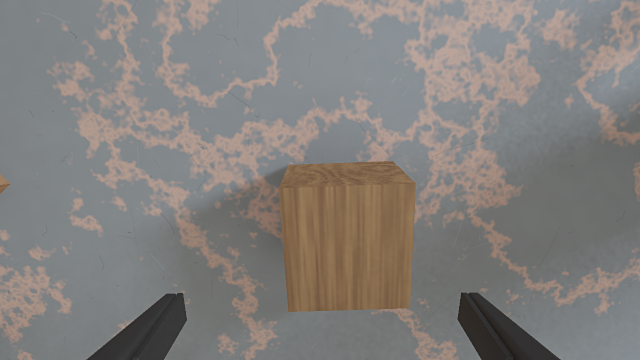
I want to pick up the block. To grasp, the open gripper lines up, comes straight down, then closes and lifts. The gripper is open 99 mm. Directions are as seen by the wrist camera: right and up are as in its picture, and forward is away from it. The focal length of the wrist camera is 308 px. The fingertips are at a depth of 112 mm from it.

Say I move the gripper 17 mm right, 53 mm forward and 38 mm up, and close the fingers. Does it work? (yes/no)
yes

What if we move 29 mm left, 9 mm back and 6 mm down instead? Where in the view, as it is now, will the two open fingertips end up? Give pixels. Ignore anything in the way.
(88, 335) and (384, 334)

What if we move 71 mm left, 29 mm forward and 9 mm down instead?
(59, 300) and (275, 300)

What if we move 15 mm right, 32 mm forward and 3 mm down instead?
(247, 284) and (459, 284)

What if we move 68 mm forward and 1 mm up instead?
(236, 256) and (406, 256)
